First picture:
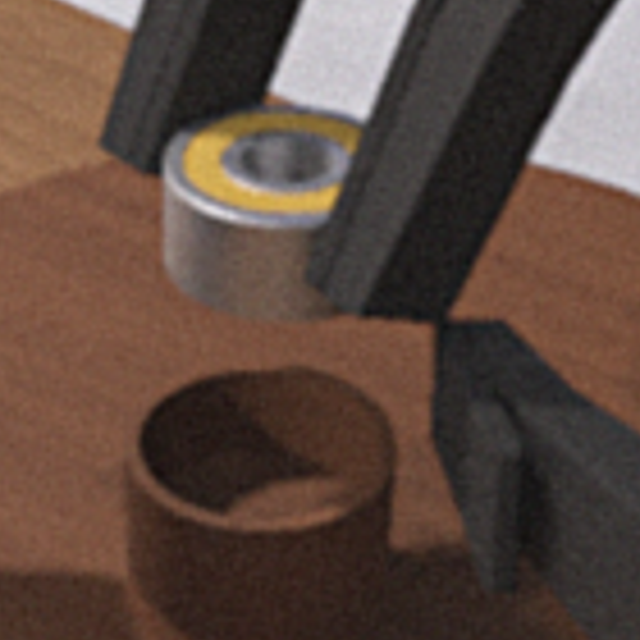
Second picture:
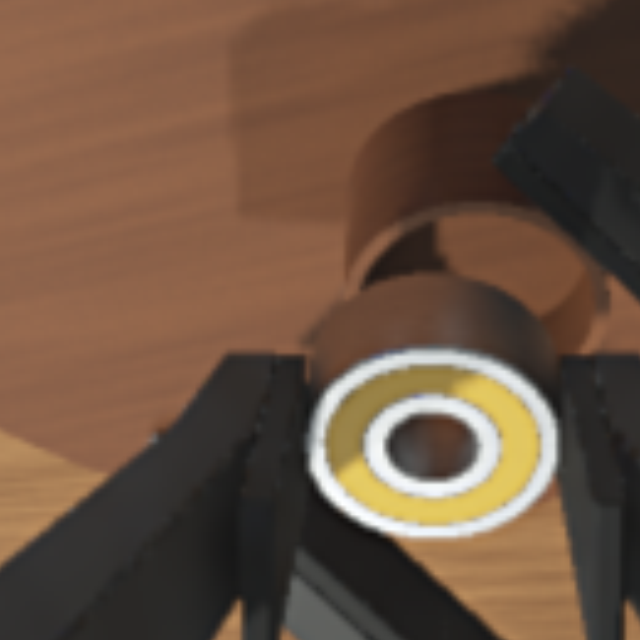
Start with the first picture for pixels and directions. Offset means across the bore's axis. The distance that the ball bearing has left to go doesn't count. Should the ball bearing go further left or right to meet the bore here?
left
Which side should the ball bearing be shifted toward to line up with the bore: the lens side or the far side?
the lens side
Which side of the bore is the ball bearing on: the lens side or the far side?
the far side
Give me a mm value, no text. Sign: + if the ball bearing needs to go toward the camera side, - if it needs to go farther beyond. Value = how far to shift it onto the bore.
6.3
